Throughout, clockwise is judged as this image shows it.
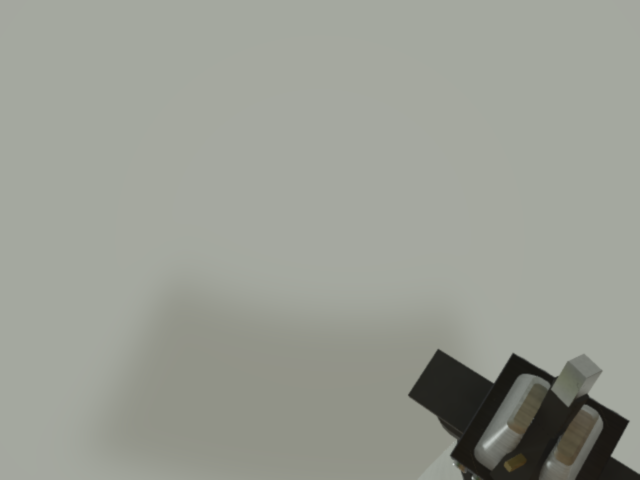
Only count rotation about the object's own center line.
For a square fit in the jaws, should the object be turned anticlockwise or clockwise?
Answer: anticlockwise
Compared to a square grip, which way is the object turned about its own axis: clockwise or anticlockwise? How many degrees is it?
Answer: 23° clockwise
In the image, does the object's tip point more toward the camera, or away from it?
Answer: toward
